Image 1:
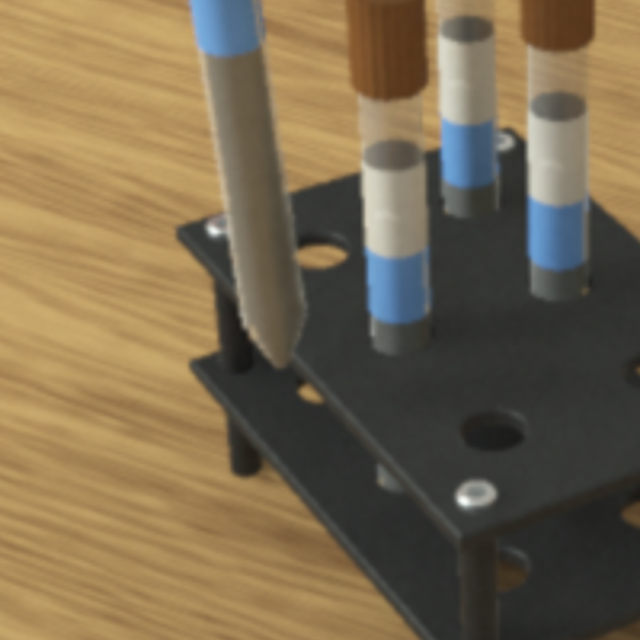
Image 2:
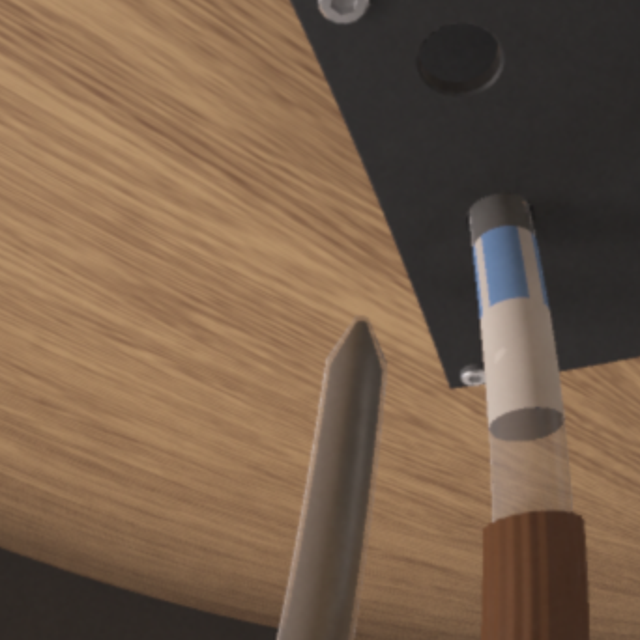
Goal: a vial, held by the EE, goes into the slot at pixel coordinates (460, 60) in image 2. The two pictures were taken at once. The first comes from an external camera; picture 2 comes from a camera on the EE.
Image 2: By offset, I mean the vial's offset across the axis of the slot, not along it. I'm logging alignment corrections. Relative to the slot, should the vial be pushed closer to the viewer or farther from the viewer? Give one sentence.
It should be pushed closer to the viewer.

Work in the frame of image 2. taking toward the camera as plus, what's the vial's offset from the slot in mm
-36.5 mm

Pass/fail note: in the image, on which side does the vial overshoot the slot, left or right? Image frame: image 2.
Left

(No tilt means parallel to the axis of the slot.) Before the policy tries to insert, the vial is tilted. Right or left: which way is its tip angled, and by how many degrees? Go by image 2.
Right, 3 degrees
